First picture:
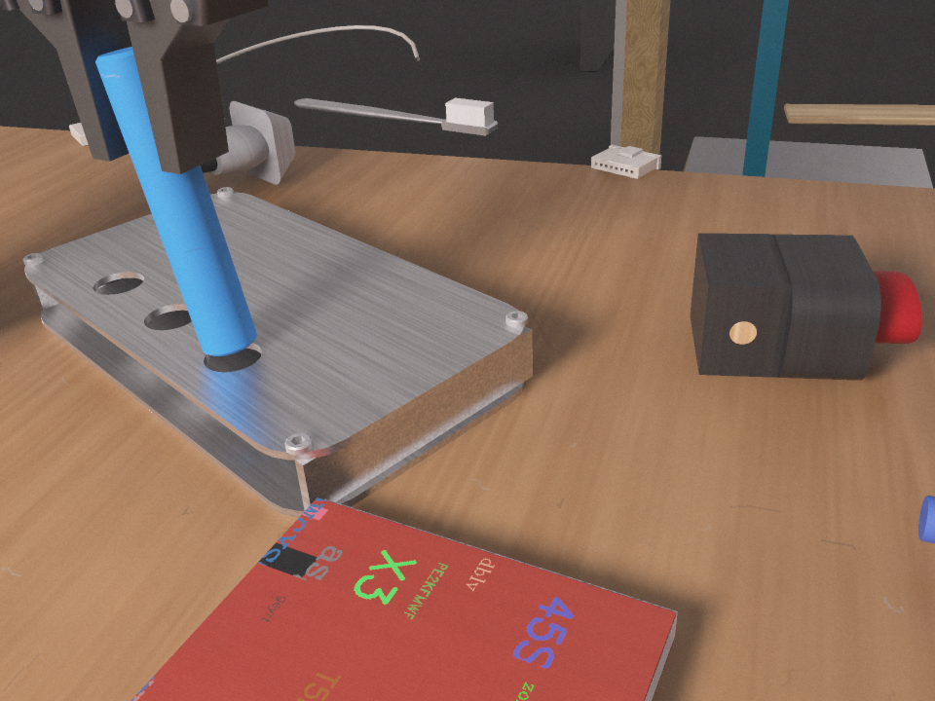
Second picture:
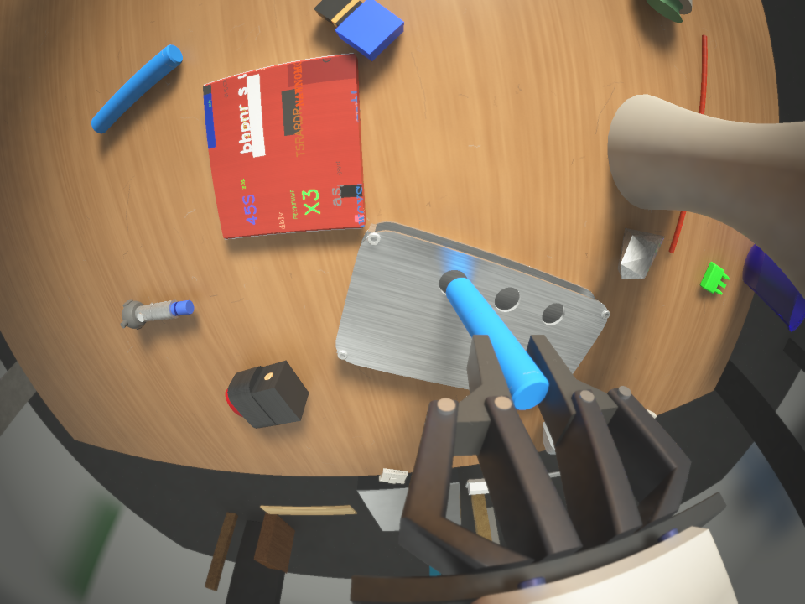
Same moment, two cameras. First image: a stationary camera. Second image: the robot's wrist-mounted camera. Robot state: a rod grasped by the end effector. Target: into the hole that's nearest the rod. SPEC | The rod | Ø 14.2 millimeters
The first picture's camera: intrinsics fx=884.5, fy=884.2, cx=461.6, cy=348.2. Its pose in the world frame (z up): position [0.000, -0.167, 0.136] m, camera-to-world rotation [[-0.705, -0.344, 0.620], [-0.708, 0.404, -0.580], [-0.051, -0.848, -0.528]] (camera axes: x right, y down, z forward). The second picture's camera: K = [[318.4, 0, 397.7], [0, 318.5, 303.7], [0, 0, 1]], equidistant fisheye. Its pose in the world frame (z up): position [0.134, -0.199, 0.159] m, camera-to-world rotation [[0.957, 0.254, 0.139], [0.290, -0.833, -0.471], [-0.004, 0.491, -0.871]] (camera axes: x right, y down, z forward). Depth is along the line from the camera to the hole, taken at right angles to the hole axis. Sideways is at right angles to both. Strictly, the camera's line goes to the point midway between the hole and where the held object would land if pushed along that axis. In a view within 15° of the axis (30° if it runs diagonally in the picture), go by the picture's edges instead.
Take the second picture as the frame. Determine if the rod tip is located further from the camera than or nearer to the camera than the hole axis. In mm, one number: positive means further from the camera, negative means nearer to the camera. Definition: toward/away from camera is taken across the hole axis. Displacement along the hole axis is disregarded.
+3.7
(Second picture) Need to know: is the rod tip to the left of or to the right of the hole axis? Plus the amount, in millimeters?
Right, 1.5 mm
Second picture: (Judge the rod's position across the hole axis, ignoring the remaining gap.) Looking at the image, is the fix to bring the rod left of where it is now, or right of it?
The fix is to bring it left.
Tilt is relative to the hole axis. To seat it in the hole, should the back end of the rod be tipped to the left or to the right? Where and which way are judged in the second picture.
left
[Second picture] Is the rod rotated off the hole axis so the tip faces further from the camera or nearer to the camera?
Nearer
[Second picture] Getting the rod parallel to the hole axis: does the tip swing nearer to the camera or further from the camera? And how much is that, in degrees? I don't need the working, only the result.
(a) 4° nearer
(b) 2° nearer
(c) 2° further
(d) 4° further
d
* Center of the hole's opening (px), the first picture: (232, 356)
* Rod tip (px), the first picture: (231, 344)
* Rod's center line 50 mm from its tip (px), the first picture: (164, 155)
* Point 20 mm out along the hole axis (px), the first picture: (217, 286)
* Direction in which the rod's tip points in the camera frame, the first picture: [0.20, 0.88, 0.44]
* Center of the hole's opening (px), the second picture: (453, 283)
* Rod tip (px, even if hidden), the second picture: (458, 289)
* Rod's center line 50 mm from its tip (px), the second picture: (502, 351)
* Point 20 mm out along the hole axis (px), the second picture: (460, 303)
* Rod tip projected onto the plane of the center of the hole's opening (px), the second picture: (458, 288)
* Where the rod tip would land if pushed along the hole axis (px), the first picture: (232, 348)
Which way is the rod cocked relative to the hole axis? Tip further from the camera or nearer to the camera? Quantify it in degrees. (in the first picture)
Nearer, 8°
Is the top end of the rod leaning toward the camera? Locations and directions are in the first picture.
No
